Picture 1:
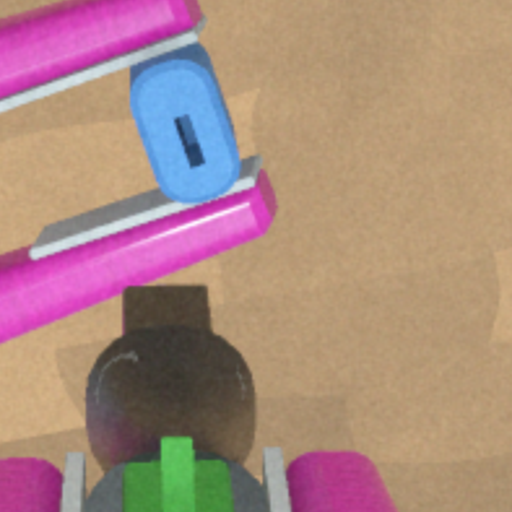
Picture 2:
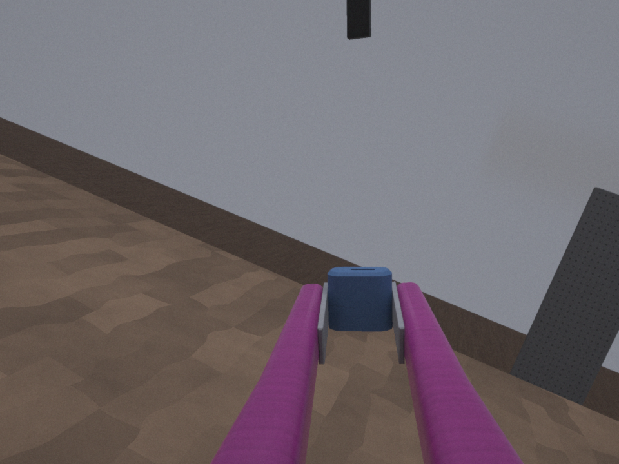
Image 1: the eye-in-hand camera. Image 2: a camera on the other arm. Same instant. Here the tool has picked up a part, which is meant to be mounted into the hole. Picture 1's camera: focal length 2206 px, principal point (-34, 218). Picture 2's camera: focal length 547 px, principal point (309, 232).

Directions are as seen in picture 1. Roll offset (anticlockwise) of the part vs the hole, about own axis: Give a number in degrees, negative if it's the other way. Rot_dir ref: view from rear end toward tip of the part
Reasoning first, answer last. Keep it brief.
Across its tip, its midline runs from (156, 315) to (173, 314)
Matched to the hole, that would run from (156, 317) to (172, 312)
So it's rolled about 17° clockwise
Final answer: -17
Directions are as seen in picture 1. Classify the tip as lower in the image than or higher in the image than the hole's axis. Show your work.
Tip at (164, 315), hole at (189, 141)
Gap along the axis ≈ 60.9 mm
Pushed straight in, it lands at (157, 153)
Its miss has a component of 12.5 px toward the bottom of the picture
Scale that way ≈ 8.24 px/mm
Offset = 12.5 / 8.24 = 1.5 mm
Final answer: lower
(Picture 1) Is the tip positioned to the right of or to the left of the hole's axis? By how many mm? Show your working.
Tip at (164, 315), hole at (189, 141)
Gap along the axis ≈ 60.9 mm
Pushed straight in, it lands at (157, 153)
Its miss has a component of 31.4 px to the left
Scale that way ≈ 8.51 px/mm
Offset = 31.4 / 8.51 = 3.7 mm
Final answer: left, 3.7 mm
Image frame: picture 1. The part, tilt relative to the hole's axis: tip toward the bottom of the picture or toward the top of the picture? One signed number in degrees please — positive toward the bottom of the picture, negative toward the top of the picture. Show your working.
Tip at (164, 315)
30 mm back along its center line: (172, 438)
If it were straight, that would be at (169, 435)
The difference has a component of 3.0 px toward the bottom of the picture
At about 11.91 px/mm, that's 3.0 / 11.91 = 0.3 mm
Its rear end leans asin(0.3 / 30) = 1° that way, so its tip points toward the top of the picture
Final answer: -1
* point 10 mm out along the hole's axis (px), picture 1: (191, 162)
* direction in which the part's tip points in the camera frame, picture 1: [0.07, -0.28, 0.96]
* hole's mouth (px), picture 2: (363, 269)
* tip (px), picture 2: (359, 37)
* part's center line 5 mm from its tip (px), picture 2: (358, 17)
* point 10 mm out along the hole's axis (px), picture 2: (362, 233)
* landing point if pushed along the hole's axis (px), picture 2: (363, 271)
